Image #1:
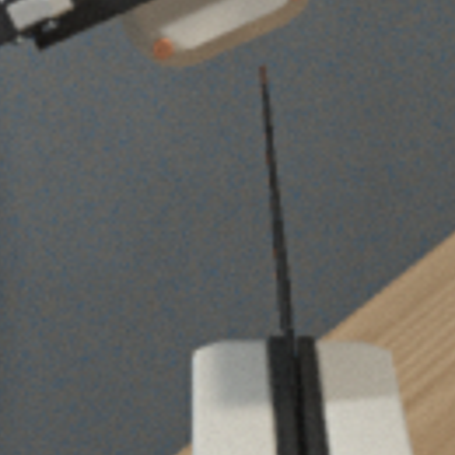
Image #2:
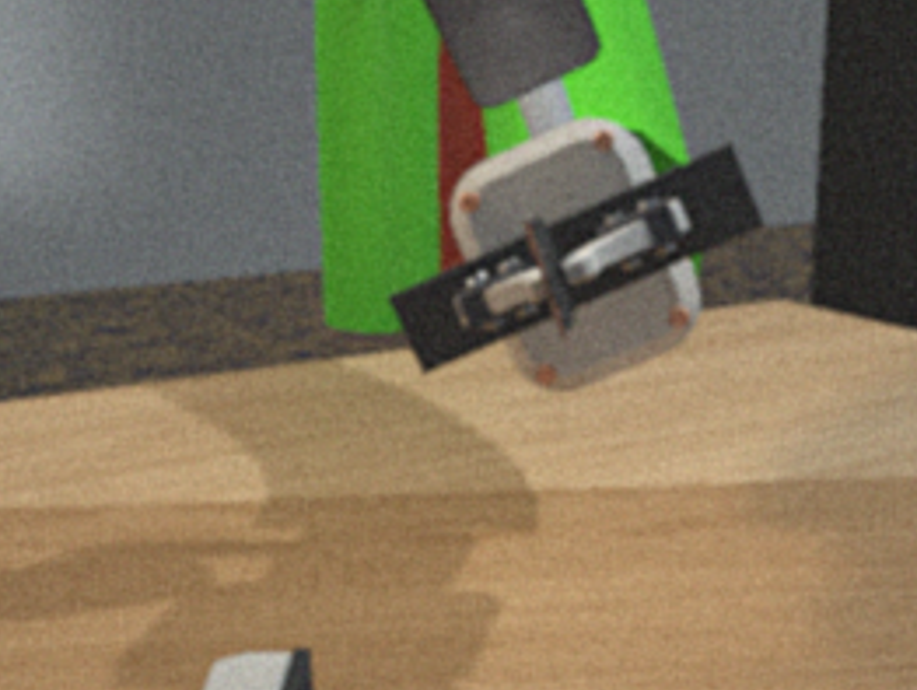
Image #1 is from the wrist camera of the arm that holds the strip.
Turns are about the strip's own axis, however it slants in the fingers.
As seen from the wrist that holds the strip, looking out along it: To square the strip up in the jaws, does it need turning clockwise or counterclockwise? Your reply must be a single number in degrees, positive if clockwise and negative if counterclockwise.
5

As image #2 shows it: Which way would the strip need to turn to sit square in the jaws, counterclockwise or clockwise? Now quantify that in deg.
5° counterclockwise

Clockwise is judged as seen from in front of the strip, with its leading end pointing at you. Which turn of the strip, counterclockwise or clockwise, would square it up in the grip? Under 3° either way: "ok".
Counterclockwise
